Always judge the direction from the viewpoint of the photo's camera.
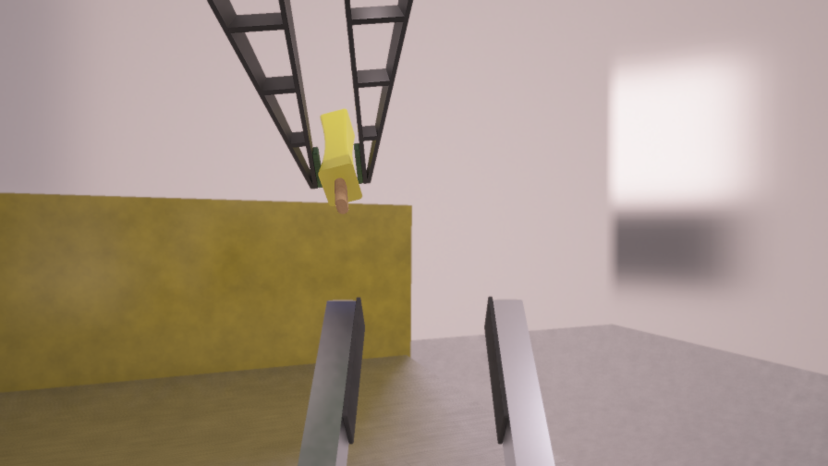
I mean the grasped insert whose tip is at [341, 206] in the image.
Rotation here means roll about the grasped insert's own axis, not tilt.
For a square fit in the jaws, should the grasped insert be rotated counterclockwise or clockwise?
clockwise
